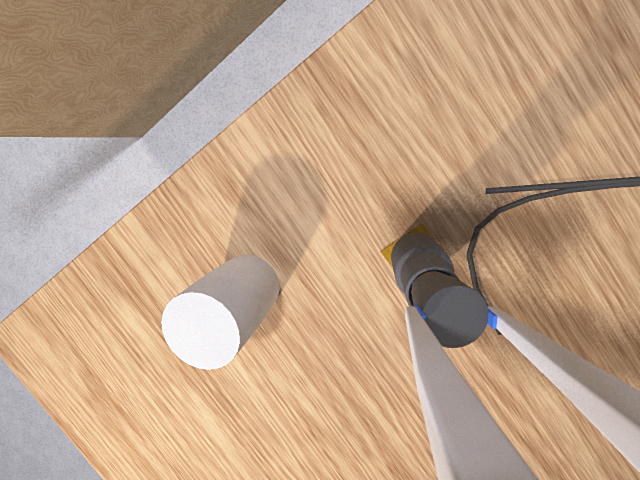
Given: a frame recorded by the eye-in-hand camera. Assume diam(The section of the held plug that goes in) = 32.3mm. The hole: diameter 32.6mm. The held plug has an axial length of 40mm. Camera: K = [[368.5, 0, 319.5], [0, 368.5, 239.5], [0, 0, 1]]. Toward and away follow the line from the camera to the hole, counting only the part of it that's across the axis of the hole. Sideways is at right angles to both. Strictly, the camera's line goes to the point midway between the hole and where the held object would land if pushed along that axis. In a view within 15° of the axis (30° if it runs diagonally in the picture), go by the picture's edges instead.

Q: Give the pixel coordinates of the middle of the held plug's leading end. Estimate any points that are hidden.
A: [431, 290]
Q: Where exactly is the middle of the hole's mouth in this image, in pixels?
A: [434, 293]
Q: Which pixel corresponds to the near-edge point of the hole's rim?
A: [423, 271]
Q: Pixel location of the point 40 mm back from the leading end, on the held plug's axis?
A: [455, 317]
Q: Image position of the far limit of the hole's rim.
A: [445, 315]
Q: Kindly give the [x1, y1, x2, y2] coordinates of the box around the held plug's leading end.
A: [411, 271, 452, 309]
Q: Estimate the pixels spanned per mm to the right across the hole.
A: 1.6
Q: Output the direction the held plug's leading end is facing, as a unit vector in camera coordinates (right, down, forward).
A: [0.00, -0.21, 0.98]
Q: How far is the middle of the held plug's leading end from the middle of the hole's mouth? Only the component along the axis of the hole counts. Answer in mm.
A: 7.9 mm
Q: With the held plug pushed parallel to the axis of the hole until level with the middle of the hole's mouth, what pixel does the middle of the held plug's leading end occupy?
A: [429, 286]
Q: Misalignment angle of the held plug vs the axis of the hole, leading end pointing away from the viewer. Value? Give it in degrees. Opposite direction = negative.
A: -4
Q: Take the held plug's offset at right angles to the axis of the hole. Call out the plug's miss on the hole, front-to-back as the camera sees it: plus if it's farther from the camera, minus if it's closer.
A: -5.6 mm
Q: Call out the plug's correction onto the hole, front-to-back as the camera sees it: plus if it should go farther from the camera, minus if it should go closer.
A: +5.6 mm
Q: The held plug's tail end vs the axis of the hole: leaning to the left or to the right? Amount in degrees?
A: Right, 7°
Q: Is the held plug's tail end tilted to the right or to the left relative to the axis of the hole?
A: Right
